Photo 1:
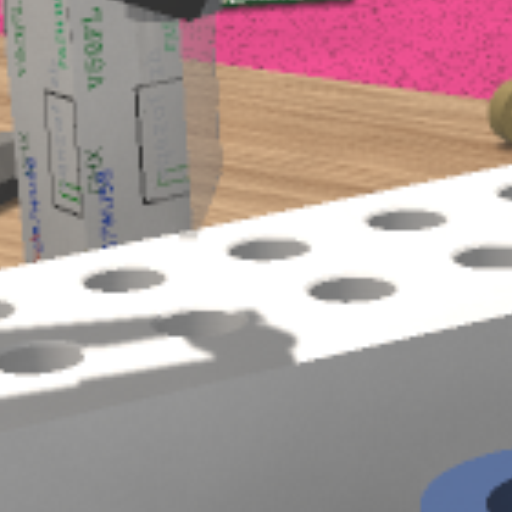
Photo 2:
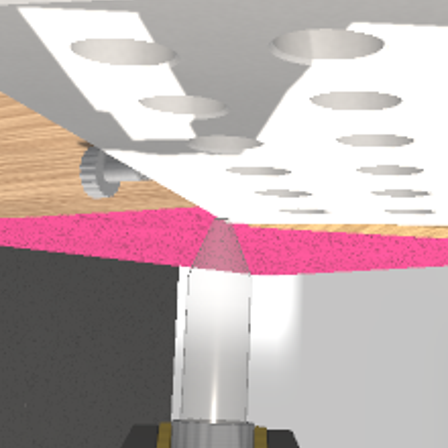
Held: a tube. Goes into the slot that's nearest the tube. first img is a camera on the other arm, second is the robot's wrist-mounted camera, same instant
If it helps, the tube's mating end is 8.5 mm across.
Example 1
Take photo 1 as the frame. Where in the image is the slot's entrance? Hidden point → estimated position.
(199, 321)

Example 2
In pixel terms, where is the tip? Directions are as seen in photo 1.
(188, 237)

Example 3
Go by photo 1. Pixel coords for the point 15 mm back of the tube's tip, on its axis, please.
(180, 108)

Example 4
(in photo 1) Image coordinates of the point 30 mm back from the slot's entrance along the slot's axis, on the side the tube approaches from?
(183, 65)

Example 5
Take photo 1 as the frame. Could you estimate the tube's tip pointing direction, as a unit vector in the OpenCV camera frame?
[0.09, 0.94, 0.32]

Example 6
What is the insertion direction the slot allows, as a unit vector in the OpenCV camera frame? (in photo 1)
[0.09, 0.94, 0.32]

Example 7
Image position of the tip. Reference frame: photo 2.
(222, 218)

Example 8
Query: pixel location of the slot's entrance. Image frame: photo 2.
(225, 145)

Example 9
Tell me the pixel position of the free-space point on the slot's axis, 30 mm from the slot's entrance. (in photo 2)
(215, 372)

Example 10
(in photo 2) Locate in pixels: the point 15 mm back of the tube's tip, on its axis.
(217, 334)

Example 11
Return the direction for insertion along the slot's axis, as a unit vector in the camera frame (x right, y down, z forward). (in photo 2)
[0.04, -0.97, 0.23]

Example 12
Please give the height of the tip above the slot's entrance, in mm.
10

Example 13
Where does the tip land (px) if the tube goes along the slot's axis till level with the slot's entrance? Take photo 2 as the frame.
(225, 143)

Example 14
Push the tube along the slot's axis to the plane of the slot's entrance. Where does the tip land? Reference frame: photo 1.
(193, 321)

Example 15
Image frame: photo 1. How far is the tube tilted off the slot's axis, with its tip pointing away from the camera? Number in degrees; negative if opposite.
0.0
